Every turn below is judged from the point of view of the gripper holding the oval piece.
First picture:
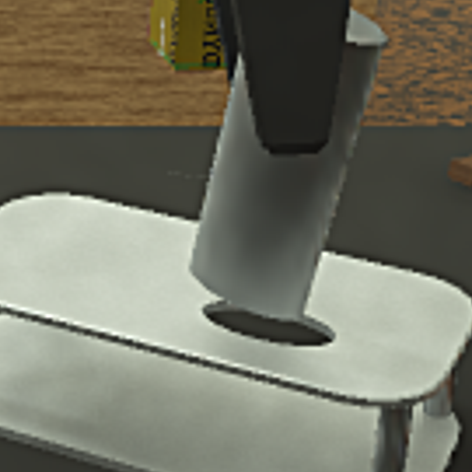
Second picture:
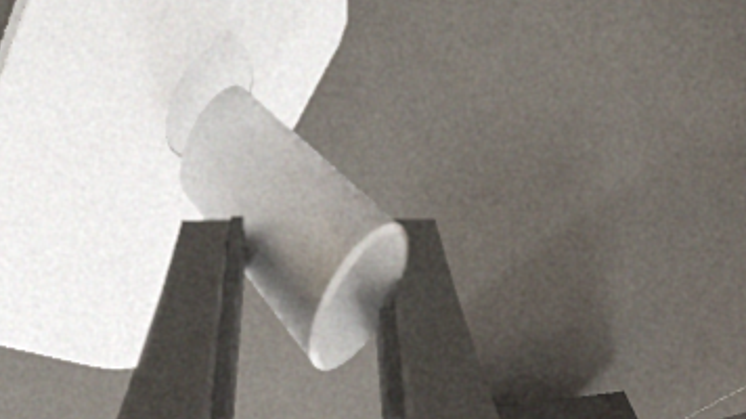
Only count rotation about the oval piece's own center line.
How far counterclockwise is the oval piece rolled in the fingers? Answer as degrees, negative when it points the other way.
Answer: -28
